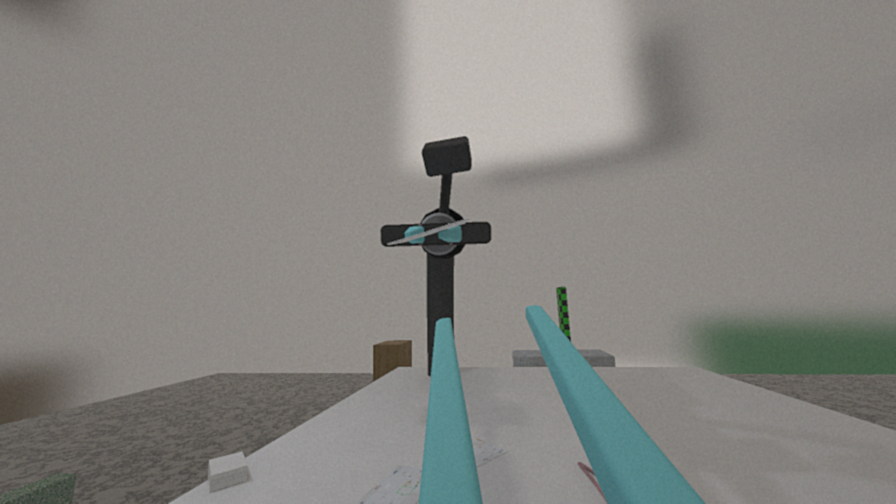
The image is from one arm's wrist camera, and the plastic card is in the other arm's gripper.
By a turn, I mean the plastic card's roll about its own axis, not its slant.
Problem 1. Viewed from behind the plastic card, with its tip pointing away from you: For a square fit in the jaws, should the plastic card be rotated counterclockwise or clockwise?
Counterclockwise
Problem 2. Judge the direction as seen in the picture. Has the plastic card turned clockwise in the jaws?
No
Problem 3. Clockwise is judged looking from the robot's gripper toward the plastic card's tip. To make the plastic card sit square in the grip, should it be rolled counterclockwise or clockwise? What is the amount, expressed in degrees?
15 degrees counterclockwise
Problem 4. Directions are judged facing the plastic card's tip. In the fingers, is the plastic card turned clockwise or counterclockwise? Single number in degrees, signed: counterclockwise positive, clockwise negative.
15
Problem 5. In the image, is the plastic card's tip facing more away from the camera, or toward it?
Toward
